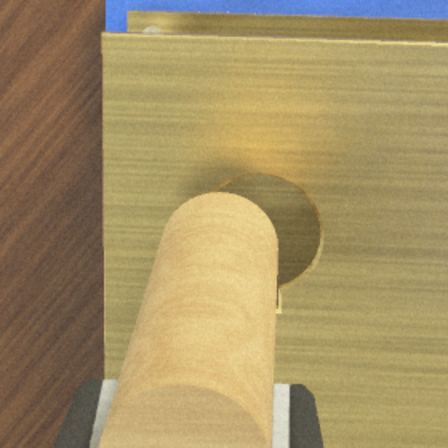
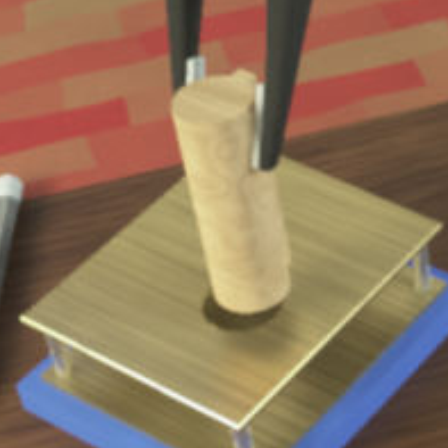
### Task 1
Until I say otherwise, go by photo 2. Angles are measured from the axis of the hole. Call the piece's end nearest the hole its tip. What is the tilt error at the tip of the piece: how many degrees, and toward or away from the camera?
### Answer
3° toward the camera

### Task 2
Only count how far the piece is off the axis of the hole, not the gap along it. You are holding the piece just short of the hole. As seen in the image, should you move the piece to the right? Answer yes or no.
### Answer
No

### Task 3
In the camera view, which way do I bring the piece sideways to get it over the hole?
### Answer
To the left

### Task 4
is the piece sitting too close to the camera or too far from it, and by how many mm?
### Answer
too close to the camera, 5.7 mm

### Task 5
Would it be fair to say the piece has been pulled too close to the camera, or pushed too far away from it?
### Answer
pulled

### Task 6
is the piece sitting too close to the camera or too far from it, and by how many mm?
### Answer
too close to the camera, 5.7 mm
